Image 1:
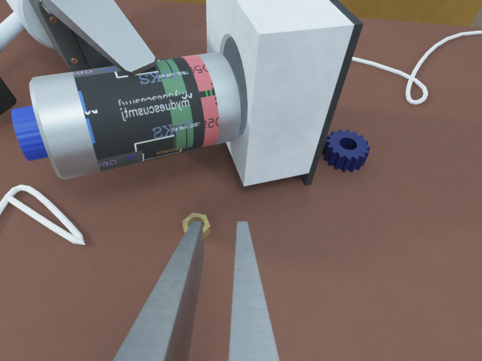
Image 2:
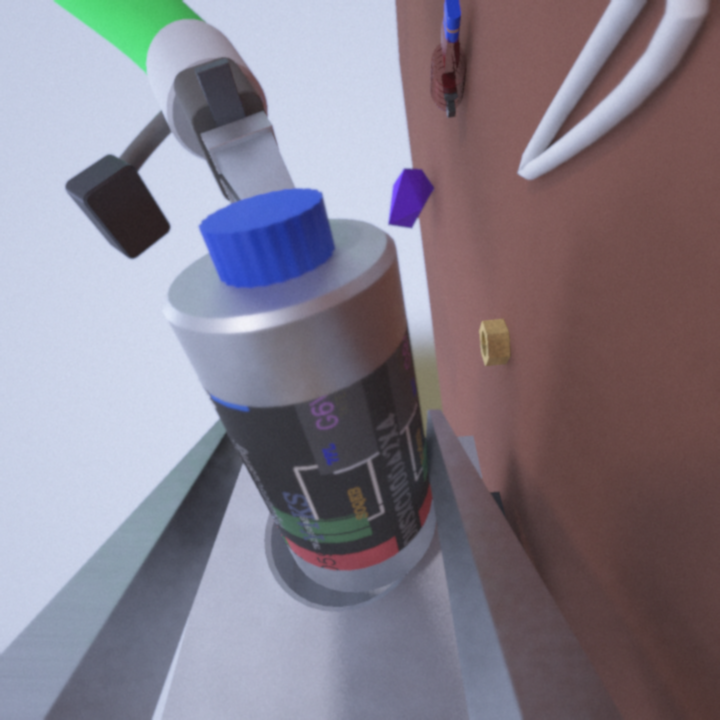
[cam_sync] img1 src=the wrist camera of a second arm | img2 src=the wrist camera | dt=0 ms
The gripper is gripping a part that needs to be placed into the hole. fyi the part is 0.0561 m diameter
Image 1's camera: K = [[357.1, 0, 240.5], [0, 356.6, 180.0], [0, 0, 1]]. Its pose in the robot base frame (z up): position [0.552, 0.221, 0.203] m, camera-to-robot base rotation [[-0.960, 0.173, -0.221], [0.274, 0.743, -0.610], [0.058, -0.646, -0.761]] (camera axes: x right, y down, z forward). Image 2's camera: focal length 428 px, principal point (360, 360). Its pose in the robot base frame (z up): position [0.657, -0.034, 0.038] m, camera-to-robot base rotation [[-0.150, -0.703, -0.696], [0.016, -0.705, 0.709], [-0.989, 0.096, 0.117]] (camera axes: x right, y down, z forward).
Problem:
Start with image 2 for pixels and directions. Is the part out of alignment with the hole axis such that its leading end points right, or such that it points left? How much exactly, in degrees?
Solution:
0 degrees

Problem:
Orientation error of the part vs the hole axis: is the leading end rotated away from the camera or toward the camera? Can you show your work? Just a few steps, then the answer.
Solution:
Leading end at (361, 518)
50 mm back along its center line: (331, 425)
If it were straight, that would be at (337, 440)
The difference has a component of 16.8 px away from the camera
At about 2.58 px/mm, that's 16.8 / 2.58 = 6.5 mm
Its tail end leans asin(6.5 / 50) = 7° that way, so its leading end points toward the camera
=> toward

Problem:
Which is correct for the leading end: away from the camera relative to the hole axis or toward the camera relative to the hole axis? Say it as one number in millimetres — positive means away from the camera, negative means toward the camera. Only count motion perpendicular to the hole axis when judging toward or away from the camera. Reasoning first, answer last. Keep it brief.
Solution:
Image 2: leading end at (361, 518), hole at (342, 522)
Image 1: leading end at (225, 97), hole at (231, 86)
Let g be the gap along the axis, d the offset away from image 2's camera, and s the offset to the right in image 2
s ≈ 7.5 mm
In image 2 it looks -1.5 mm out along the axis: 0.47 g + 0.88 d - 0.04 s = -1.5
In image 1 it looks 5.1 mm out along the axis: 0.97 g - 0.24 d + 0.07 s = 5.1
Solving: g = 3.9 mm, d = -3.4 mm
=> -3.4

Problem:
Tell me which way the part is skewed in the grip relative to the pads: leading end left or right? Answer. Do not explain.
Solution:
right
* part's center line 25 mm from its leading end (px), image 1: (188, 104)
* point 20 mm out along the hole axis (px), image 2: (332, 496)
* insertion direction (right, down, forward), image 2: [0.15, 0.72, 0.68]
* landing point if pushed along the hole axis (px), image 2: (363, 523)
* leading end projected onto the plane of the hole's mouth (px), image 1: (231, 96)
